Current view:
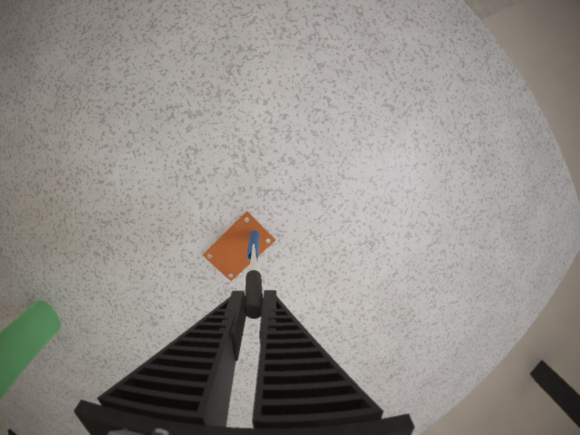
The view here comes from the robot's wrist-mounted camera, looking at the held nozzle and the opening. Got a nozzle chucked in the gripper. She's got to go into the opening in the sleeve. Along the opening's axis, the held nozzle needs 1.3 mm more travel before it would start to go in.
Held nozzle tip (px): (253, 244)
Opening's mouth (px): (252, 256)
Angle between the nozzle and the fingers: 5.3°
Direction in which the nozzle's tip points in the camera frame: [-0.11, -0.28, 0.95]
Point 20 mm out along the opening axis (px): (251, 266)
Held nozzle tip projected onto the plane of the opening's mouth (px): (253, 244)
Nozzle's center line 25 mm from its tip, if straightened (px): (252, 256)
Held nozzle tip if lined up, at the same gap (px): (252, 256)
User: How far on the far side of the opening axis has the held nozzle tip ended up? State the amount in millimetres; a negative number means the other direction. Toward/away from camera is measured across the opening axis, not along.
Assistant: -10.0
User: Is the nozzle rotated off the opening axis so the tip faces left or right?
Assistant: Left
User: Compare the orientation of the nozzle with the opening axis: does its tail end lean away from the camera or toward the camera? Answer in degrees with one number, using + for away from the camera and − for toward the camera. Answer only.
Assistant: +0.9
